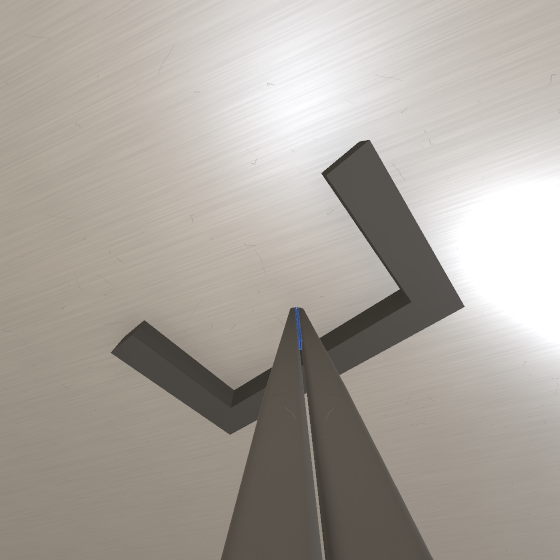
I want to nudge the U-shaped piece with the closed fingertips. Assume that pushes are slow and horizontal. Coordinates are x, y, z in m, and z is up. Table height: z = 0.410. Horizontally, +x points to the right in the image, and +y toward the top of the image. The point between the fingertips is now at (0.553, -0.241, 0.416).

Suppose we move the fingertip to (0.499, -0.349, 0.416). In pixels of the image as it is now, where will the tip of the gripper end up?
(218, 435)

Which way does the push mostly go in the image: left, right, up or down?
down

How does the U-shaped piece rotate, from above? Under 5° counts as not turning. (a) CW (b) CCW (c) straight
b
